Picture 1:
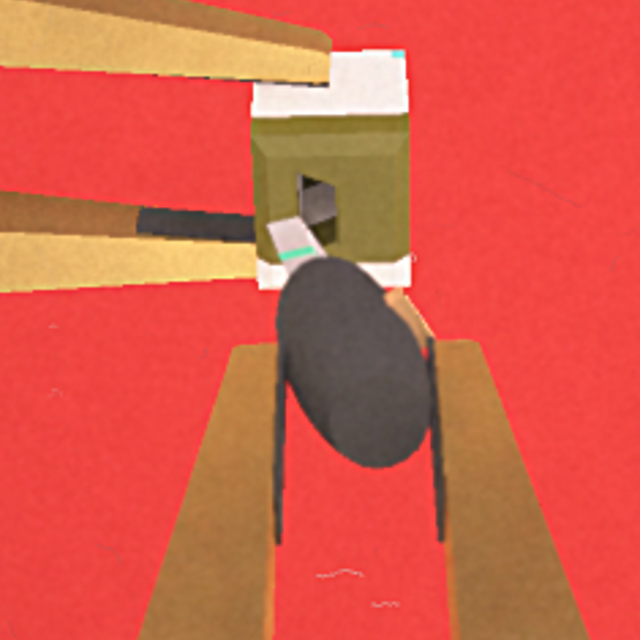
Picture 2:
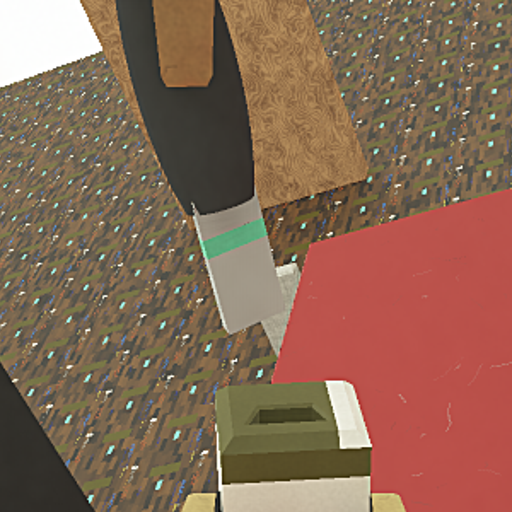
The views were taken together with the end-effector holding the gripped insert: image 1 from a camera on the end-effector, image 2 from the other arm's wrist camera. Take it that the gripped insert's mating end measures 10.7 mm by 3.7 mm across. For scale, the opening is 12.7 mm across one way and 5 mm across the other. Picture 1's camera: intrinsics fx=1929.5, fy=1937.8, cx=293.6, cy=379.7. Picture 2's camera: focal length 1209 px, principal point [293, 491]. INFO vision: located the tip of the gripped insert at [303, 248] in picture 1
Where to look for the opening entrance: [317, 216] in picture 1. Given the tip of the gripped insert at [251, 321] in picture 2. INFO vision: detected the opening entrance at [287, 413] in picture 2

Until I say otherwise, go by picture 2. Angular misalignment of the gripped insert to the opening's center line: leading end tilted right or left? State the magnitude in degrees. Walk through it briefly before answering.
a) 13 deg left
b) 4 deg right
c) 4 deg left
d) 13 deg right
Leading end at [251, 321]
30 mm back along its center line: [197, 120]
If it were straight, that would be at [246, 120]
The difference has a component of 50.0 px left
At about 7.22 px/mm, that's 50.0 / 7.22 = 6.9 mm
Its back end leans asin(6.9 / 30) = 13° that way, so its leading end points right
So: d
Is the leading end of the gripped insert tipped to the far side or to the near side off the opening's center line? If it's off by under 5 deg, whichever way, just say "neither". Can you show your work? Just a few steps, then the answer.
If it were straight, the gripped insert would be seen about 65° from end-on
It's seen about 74° from end-on
Its back end leans 74 - 65 = 9° to the far side, so its leading end points to the near side
So: Near side
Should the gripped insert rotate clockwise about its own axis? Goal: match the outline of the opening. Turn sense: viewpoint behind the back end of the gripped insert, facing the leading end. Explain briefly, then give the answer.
Across its leading end, its midline runs from [225, 333] to [276, 309]
Matched to the opening, that would run from [219, 329] to [282, 313]
So it's rolled about 31° counterclockwise
So: Yes
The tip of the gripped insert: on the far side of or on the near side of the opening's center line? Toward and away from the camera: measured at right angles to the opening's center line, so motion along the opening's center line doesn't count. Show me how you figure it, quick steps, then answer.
Picture 2: leading end at [251, 321], opening at [287, 413]
Picture 1: leading end at [303, 248], opening at [317, 216]
Let g be the gap along the axis, d the offset away from picture 2's camera, and s the offset to the right in picture 2
s ≈ -5.3 mm
In picture 2 it looks 13.8 mm out along the axis: 0.87 g + 0.49 d + 0.01 s = 13.8
In picture 1 it looks -1.6 mm across the axis (right is positive): 1.0 d - 0.04 s = -1.6
Solving: g = 16.9 mm, d = -1.8 mm
So: Near side
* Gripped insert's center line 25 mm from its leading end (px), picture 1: [334, 318]
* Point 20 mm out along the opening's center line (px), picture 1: [316, 299]
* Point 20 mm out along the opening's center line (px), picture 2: [286, 296]
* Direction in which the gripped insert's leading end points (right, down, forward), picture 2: [0.24, 0.88, 0.41]
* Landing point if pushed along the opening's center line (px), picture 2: [253, 419]
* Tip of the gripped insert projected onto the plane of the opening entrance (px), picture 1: [304, 180]
